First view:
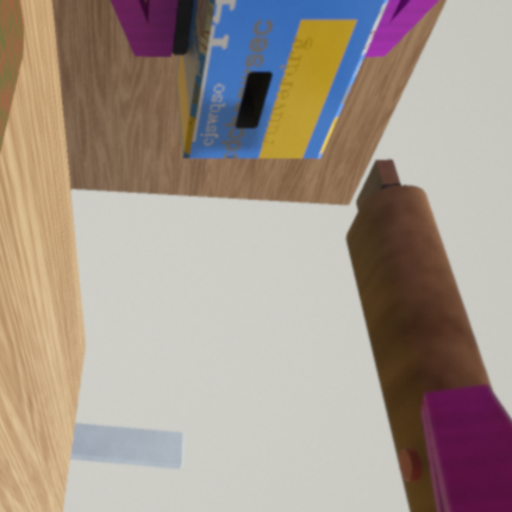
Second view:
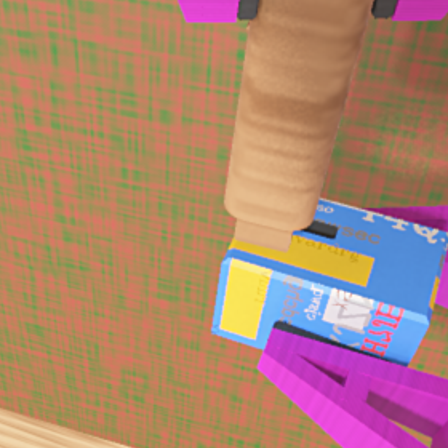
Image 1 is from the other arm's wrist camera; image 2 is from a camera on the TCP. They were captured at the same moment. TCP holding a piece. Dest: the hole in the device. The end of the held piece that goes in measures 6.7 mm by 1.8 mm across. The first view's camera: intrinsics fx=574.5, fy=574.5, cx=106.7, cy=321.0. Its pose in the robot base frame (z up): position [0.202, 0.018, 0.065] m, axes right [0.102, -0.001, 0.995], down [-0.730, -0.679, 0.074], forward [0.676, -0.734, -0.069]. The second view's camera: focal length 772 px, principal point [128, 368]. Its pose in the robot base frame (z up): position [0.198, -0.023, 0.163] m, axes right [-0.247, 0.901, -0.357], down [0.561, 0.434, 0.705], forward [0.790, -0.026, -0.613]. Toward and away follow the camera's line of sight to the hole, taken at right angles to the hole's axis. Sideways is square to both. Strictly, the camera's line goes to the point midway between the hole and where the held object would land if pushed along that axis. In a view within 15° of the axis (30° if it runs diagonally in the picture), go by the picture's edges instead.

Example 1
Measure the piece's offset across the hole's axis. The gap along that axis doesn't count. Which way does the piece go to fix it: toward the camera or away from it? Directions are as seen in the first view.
Toward the camera, 10 mm.

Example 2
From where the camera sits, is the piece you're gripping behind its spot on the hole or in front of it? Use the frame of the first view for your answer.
Behind

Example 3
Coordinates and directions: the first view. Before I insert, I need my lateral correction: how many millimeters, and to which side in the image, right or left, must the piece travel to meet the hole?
10 mm, left

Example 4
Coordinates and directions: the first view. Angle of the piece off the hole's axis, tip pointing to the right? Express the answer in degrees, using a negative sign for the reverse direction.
1.0

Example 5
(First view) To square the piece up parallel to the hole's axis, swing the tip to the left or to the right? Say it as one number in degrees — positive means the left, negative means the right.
1.0

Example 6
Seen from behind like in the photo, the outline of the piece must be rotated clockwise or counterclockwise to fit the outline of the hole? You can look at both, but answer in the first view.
clockwise

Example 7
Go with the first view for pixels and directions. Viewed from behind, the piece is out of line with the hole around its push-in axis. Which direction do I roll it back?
Clockwise
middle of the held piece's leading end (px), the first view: [373, 180]
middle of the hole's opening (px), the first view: [253, 101]
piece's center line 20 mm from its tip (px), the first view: [418, 341]
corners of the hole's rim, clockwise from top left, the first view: [248, 71], [273, 71], [257, 128], [234, 128]
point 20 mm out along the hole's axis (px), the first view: [280, 246]
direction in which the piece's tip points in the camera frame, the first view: [0.02, -0.87, 0.50]
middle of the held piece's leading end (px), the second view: [262, 241]
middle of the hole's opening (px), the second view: [309, 226]
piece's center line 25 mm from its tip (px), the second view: [301, 52]
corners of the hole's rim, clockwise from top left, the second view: [285, 212], [339, 227], [334, 240], [280, 224]
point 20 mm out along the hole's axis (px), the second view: [343, 101]
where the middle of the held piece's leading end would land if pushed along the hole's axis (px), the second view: [253, 284]
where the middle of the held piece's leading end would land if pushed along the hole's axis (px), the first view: [357, 130]
